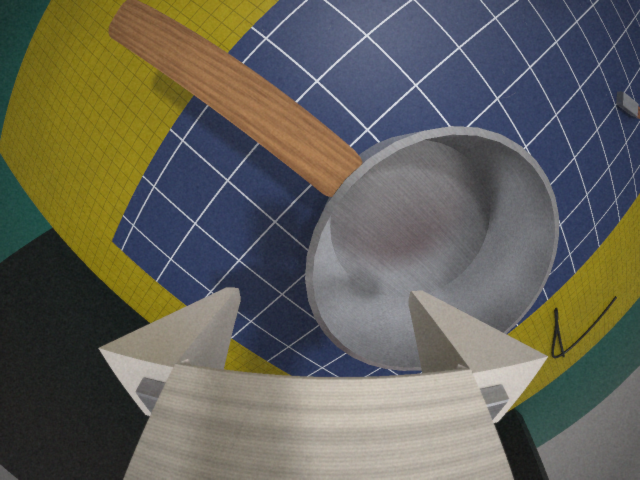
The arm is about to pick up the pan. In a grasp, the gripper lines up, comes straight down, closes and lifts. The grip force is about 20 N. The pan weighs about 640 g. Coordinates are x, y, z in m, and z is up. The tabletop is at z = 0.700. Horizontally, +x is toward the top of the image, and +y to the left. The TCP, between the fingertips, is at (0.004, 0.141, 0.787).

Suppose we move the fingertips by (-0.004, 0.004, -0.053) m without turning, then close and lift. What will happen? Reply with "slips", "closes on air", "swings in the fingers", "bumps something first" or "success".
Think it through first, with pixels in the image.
Open fingertips: (257, 245) and (378, 247)
Their height above the table: 0.034 m
Way in: clear.
The fingers overlap it by 0.034 m from their tips.
Width at the pads: 0.008 m
Once gripped, the pads press on it about 5° from head-on.
Weight: about 640 g
Center of mass: (417, 233), 0.062 m horizontally from the middle of where it's gripped
The pads can hold that.
Answer: success
